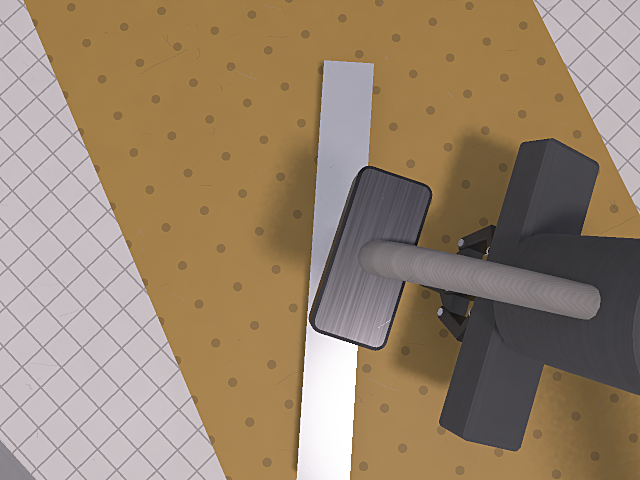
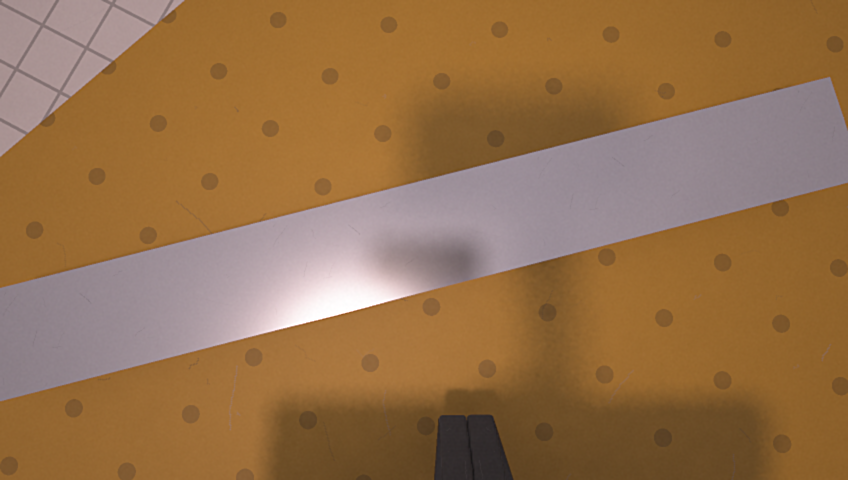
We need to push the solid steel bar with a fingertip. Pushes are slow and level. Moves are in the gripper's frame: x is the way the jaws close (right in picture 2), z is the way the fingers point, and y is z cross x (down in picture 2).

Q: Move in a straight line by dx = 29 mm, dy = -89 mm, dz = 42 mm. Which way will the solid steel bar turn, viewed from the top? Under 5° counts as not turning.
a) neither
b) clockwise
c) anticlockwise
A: c
